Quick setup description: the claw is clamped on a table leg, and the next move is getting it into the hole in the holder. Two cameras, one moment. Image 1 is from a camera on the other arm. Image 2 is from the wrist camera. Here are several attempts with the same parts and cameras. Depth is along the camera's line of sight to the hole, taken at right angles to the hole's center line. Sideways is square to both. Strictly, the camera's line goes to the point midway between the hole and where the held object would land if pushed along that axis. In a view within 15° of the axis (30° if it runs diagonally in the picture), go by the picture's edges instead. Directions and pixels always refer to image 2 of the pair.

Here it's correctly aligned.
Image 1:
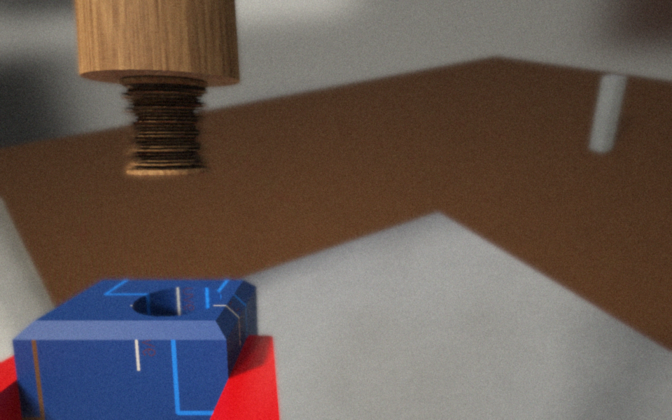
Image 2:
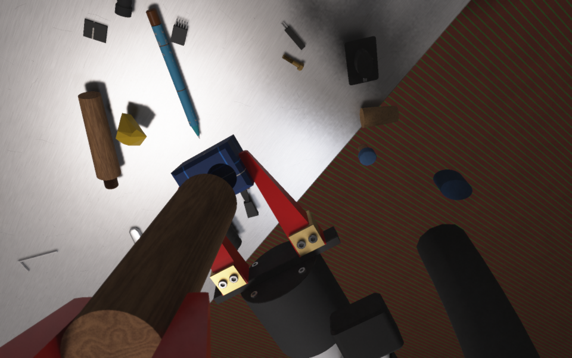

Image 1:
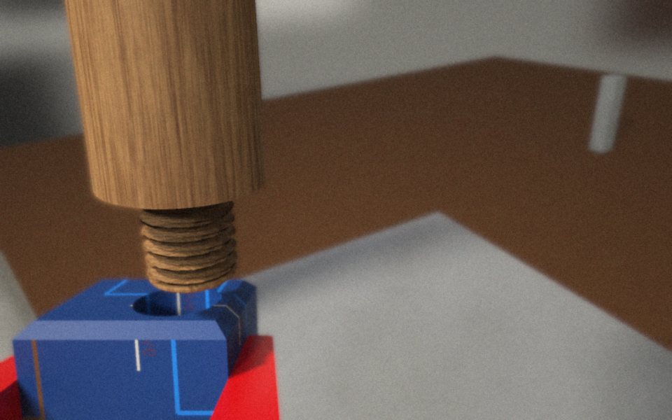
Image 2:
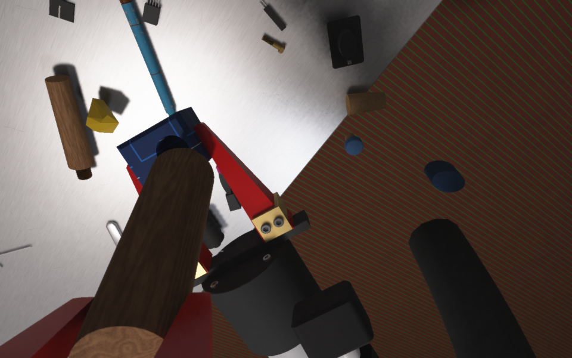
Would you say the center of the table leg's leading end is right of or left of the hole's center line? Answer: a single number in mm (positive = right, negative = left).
8.9

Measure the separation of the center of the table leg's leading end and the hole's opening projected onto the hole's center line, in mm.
8.0 mm

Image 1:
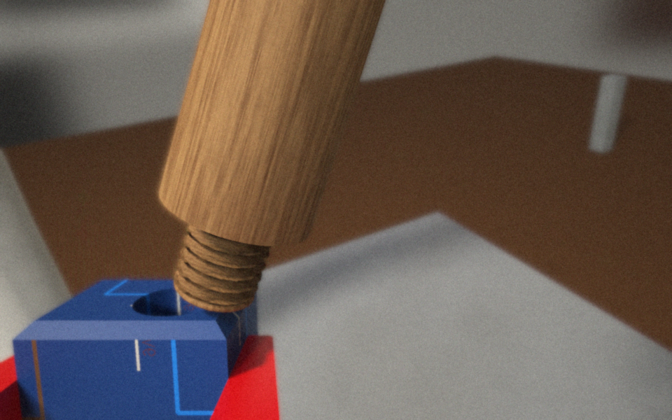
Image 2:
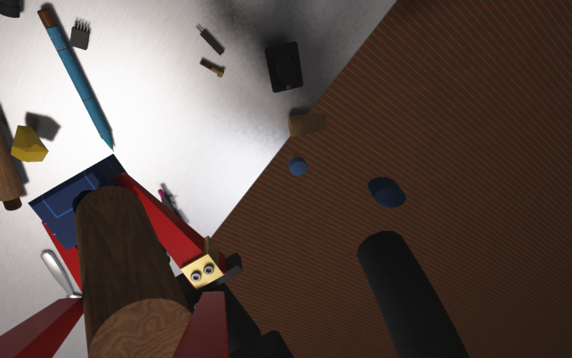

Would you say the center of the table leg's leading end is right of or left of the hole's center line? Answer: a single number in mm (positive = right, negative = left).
9.1

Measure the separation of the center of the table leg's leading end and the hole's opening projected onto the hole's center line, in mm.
3.4 mm

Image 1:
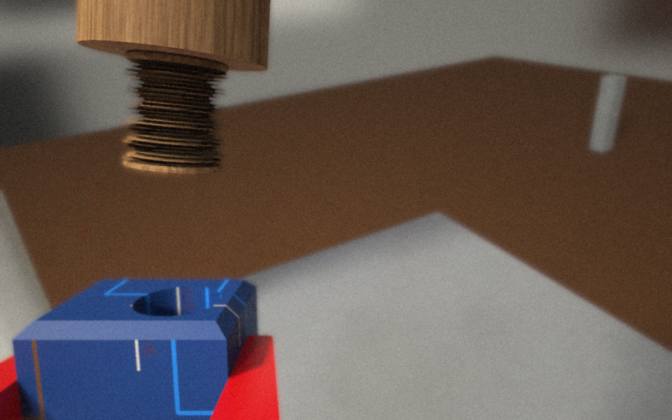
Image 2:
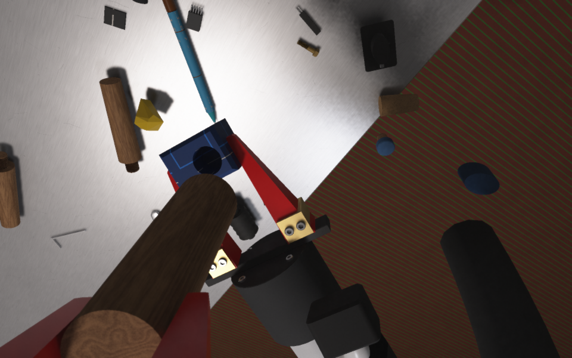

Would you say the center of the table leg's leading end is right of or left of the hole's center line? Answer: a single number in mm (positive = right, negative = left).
11.1

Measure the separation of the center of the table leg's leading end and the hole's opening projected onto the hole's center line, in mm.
27.2 mm

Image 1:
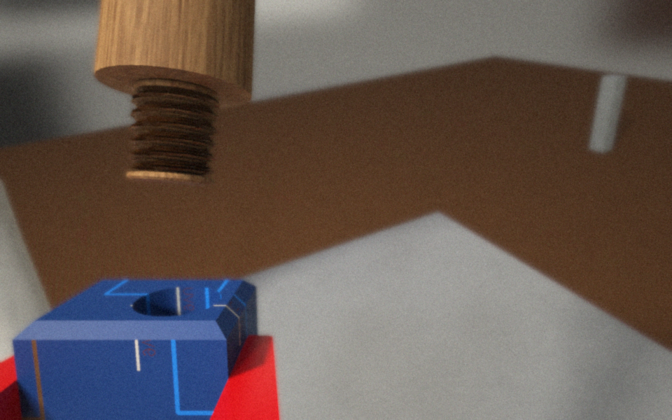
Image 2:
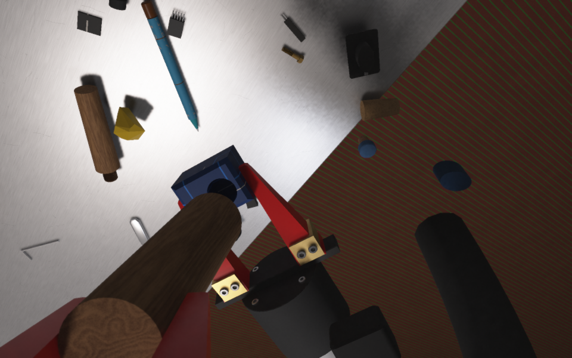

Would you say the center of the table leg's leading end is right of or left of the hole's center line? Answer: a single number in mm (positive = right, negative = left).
2.7

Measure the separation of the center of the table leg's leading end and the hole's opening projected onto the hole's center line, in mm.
24.0 mm
